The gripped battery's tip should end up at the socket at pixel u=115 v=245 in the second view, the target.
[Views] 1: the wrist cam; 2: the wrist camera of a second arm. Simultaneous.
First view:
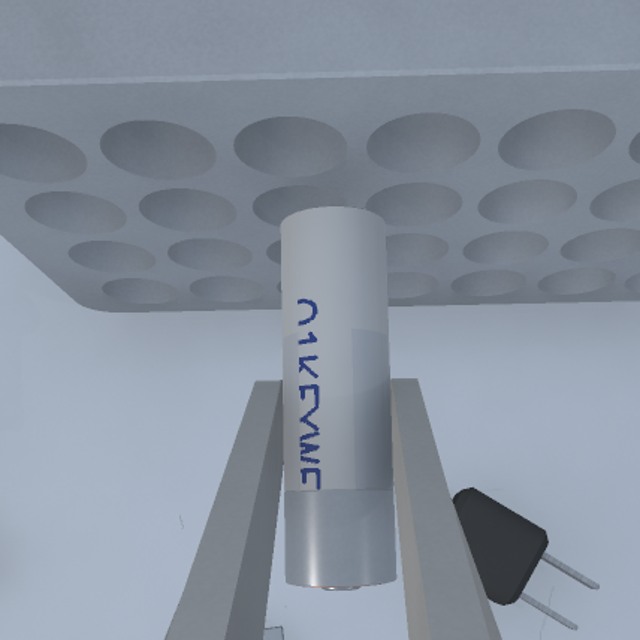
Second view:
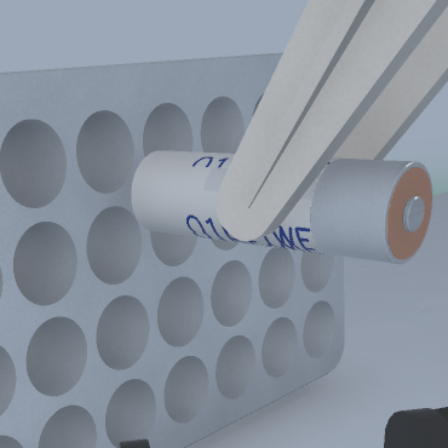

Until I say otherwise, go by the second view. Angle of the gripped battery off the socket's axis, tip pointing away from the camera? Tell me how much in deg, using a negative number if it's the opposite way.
-1
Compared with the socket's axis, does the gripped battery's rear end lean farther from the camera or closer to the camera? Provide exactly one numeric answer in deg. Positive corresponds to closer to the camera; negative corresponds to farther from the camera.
-1
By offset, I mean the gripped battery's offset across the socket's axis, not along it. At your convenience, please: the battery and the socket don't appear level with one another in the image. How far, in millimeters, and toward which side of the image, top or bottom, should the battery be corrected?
Toward the bottom, 15 mm
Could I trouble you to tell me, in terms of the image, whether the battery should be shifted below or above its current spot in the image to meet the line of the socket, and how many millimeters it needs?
Below, 15 mm
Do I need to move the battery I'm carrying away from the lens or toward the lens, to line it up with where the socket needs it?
I need to move it toward the lens.
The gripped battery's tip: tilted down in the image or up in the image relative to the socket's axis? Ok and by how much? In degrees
up, 4°
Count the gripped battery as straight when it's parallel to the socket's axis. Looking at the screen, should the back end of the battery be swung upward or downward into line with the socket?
upward
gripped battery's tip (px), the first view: (332, 224)
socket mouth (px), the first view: (300, 208)
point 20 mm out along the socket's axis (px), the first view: (301, 294)
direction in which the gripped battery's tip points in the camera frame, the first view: [-0.02, -0.99, 0.13]
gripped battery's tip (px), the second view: (157, 191)
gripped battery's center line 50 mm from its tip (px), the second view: (324, 206)
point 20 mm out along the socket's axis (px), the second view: (169, 248)
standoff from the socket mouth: 10 mm
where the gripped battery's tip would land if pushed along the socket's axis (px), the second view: (129, 191)
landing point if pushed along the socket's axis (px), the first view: (332, 177)
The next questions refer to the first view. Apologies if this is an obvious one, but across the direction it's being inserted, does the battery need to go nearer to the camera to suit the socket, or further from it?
further
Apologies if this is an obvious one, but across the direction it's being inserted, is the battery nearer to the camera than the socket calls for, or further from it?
nearer
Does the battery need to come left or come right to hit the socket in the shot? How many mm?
Left, 7 mm
